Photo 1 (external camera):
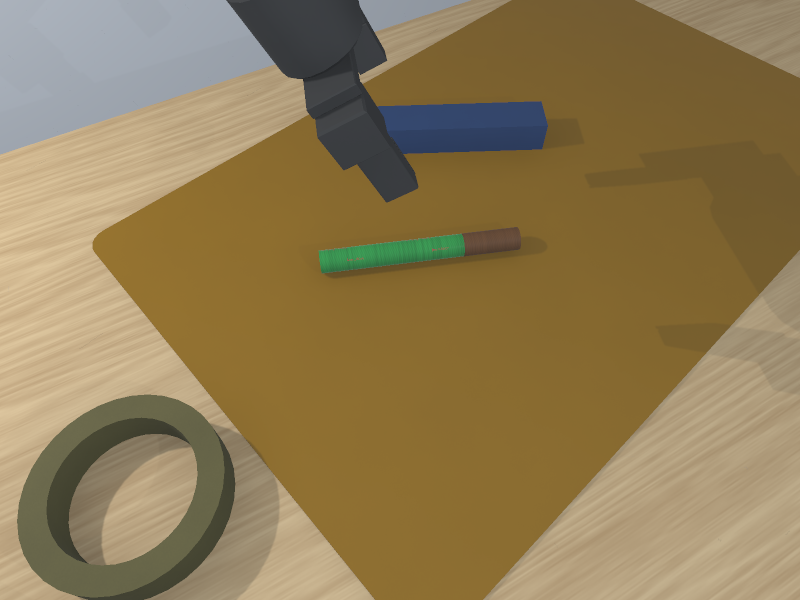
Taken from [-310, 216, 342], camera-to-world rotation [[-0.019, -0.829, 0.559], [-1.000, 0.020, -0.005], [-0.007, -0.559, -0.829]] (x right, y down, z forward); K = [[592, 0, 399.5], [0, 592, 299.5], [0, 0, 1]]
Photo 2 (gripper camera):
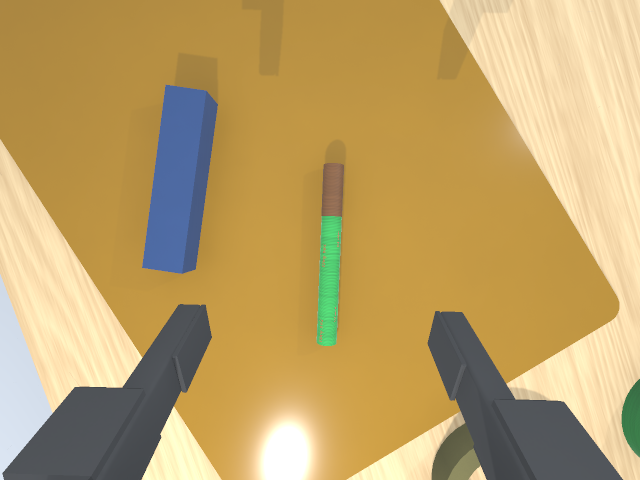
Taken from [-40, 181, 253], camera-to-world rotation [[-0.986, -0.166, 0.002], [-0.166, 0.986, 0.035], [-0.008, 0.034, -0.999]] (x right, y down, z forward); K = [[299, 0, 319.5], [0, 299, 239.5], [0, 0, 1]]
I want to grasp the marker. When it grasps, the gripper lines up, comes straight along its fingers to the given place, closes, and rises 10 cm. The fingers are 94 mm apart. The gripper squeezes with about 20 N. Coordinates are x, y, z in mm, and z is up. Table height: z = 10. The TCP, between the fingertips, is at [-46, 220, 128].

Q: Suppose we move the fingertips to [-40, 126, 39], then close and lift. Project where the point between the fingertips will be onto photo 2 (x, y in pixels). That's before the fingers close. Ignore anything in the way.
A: [334, 154]

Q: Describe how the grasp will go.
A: The fingers miss it, and close on air.

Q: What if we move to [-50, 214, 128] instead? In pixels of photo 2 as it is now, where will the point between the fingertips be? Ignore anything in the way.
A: [330, 311]

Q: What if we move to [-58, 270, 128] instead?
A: [327, 440]

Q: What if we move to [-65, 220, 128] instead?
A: [364, 331]

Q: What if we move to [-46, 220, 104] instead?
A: [320, 308]
